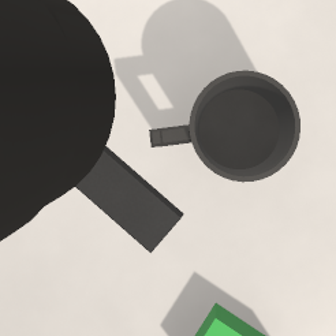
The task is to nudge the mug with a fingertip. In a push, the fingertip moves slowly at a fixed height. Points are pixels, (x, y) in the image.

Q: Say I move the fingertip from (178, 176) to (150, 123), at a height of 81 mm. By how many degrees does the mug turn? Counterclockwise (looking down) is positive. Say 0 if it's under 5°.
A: -22
